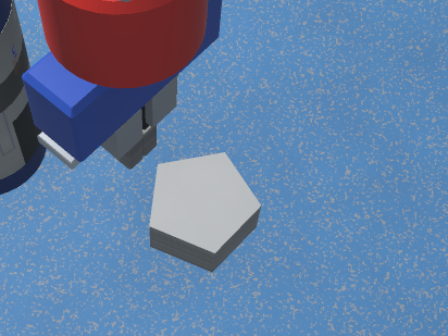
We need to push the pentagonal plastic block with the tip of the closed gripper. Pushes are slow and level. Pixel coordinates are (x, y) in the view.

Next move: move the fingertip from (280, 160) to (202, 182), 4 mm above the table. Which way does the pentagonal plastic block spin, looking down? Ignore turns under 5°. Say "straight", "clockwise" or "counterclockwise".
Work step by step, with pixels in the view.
In the view, it goes mostly left.
The center of mass is at (200, 210). Projected to the push's height, it's at (200, 217).
The push's line passes above the center of mass.
Pushing left, above the center of mass, turns it counterclockwise.
Answer: counterclockwise
